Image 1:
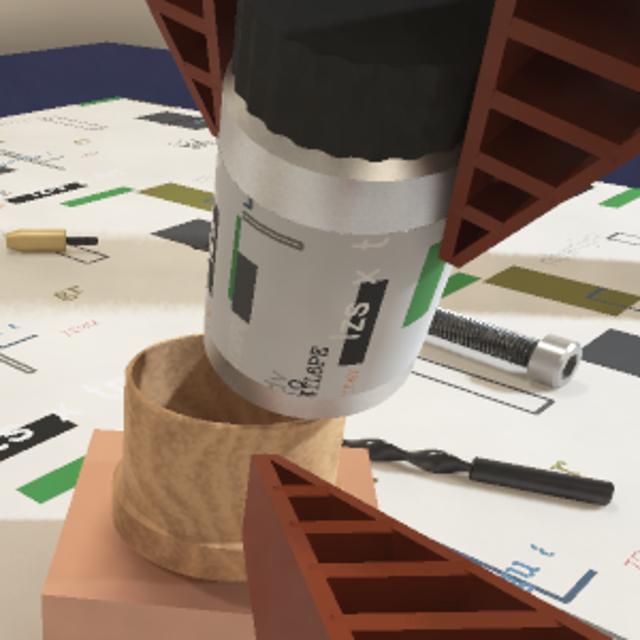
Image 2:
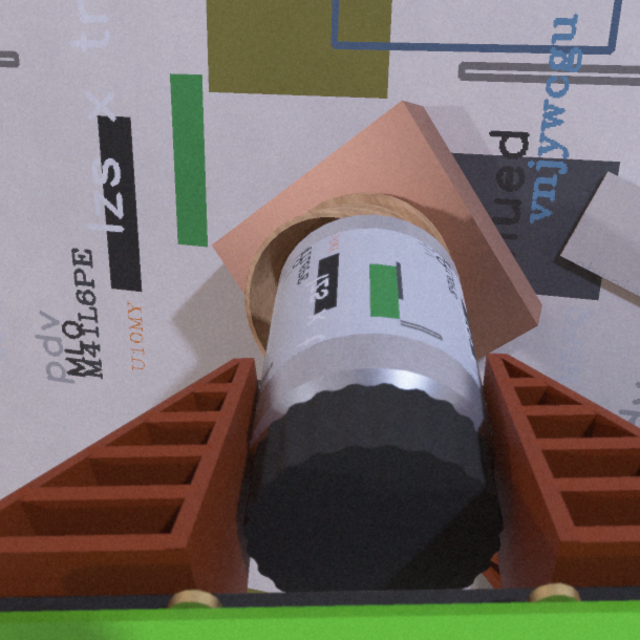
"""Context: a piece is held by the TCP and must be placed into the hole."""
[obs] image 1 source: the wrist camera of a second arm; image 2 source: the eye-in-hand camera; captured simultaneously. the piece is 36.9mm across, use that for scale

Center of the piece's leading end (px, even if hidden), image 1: [307, 342]
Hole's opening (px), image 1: [236, 375]
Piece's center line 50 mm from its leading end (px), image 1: [366, 82]
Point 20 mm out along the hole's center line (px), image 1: [246, 269]
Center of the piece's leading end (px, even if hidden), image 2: [369, 295]
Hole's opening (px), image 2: [331, 307]
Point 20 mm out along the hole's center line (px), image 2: [299, 328]
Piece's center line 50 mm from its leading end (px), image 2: [372, 469]
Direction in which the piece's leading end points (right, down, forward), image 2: [-0.01, -0.64, 0.77]
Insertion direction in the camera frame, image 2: [0.26, -0.32, 0.91]
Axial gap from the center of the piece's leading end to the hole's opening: 0.81 cm
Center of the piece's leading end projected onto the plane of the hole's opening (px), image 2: [379, 288]
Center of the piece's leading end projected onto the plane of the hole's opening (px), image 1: [301, 384]
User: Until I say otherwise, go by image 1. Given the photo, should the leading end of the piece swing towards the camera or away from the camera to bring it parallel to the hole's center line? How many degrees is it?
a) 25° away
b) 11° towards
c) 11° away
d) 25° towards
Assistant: d
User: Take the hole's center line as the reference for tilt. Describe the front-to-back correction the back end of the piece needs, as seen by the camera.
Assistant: Leaning away from the camera
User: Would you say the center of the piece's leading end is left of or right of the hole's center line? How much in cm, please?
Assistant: Right, 1.19 cm
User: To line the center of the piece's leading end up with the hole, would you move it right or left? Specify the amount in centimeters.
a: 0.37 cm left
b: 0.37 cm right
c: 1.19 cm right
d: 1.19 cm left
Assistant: d
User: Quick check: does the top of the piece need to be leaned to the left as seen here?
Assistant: Yes.
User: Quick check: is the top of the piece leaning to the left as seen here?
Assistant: No.
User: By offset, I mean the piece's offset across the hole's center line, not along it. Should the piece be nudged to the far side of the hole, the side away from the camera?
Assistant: Yes
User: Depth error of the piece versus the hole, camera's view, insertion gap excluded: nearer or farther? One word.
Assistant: nearer
